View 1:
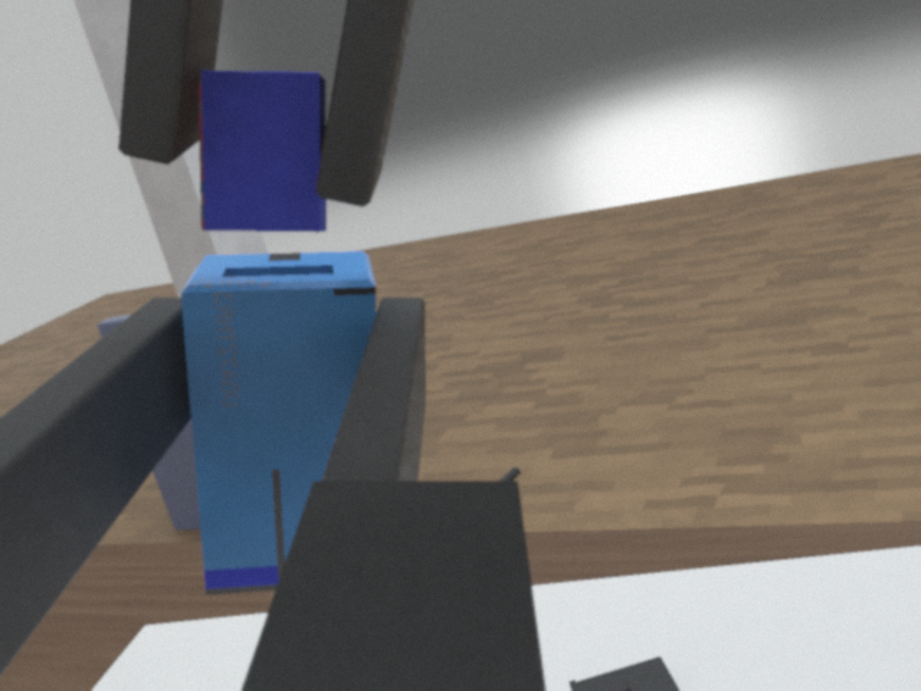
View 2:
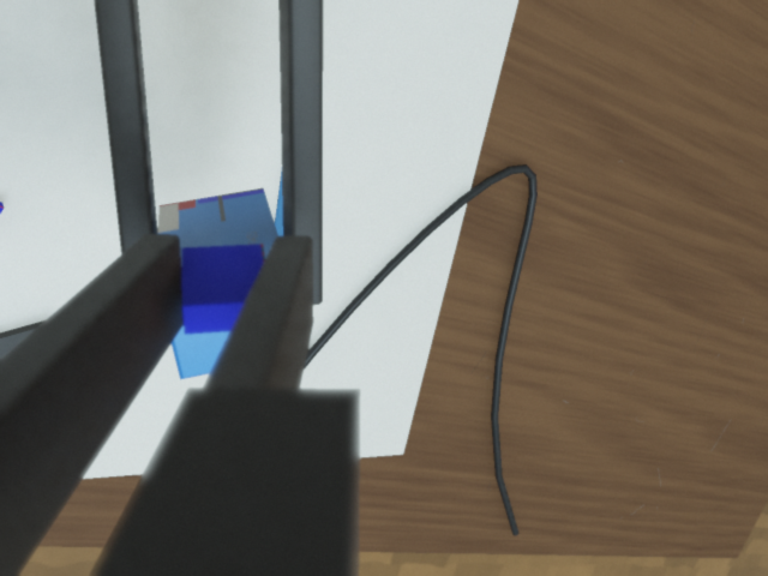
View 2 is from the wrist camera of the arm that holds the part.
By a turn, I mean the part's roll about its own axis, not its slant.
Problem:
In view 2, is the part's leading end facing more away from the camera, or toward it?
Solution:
Away

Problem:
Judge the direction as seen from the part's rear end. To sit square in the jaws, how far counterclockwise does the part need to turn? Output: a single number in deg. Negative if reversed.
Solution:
+3
